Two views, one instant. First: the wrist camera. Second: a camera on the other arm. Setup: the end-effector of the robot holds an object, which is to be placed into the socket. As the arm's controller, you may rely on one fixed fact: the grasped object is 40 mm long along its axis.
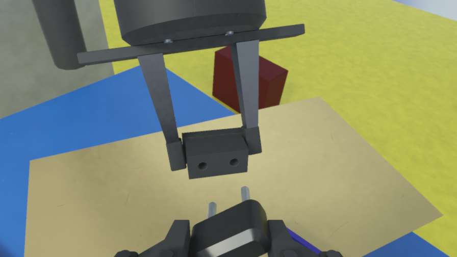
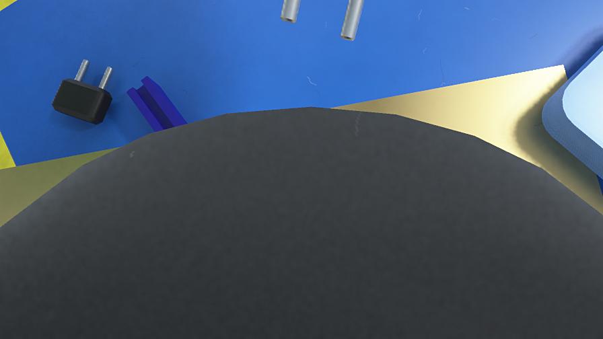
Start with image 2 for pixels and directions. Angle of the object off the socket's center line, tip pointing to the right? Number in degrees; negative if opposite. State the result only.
-11

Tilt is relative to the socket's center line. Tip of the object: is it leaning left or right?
Left.

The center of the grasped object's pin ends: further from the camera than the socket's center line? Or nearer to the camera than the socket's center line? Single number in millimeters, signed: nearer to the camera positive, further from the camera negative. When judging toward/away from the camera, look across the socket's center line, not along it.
0.0

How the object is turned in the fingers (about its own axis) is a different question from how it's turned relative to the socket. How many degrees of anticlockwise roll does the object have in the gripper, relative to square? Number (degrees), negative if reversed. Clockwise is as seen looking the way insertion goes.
30

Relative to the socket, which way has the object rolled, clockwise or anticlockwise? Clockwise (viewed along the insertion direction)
anticlockwise

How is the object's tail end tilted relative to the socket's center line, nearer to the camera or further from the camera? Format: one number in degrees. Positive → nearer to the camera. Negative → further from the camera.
8

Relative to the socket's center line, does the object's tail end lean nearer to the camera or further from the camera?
nearer

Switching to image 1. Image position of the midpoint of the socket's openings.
(218, 164)

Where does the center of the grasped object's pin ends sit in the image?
(228, 197)

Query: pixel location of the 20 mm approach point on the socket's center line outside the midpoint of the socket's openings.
(225, 187)

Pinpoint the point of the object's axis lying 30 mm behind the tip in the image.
(228, 241)

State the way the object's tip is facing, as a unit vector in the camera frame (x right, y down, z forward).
[0.00, -0.39, 0.92]

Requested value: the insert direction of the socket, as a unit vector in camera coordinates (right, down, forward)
[-0.21, -0.49, 0.84]

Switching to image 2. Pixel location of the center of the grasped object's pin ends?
(318, 30)

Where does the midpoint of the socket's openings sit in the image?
(314, 128)

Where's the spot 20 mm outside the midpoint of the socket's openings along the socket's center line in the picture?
(317, 58)

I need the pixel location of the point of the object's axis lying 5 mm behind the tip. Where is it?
(322, 12)

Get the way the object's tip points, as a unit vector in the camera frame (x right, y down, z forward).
[-0.23, 0.95, 0.21]

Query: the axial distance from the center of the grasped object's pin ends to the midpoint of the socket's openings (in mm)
27.7 mm

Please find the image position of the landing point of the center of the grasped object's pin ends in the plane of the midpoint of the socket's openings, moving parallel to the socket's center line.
(314, 128)

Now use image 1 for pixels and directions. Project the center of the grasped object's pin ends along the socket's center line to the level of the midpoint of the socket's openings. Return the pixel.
(218, 164)

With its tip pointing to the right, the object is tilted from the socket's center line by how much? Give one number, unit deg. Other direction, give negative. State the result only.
10

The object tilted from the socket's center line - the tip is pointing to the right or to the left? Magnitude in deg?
right, 10°
